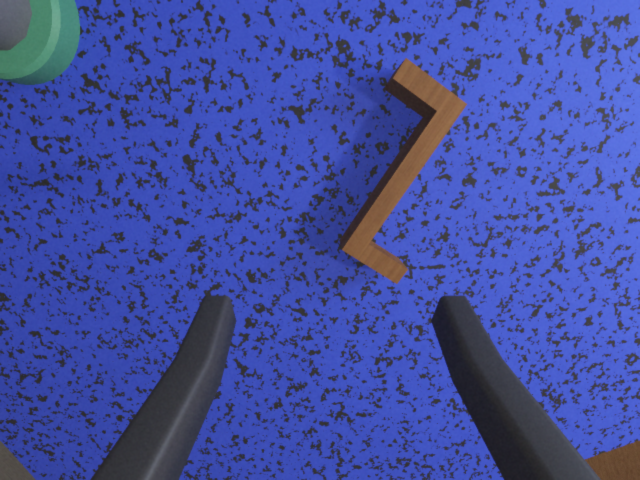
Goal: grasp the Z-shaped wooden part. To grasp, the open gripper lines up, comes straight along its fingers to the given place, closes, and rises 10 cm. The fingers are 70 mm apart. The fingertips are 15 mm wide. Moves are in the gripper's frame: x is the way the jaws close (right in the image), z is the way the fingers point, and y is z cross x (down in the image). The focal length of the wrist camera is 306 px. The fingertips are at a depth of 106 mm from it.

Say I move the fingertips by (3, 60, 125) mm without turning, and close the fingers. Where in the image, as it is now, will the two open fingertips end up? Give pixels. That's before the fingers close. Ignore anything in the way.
(283, 229) and (372, 229)

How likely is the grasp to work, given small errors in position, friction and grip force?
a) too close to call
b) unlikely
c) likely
b

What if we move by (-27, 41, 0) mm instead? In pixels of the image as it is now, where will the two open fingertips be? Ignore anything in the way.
(187, 370) and (350, 369)

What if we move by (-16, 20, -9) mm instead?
(193, 365) and (386, 365)

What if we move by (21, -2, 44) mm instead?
(300, 227) and (454, 228)

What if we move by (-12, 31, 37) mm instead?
(236, 288) and (375, 288)
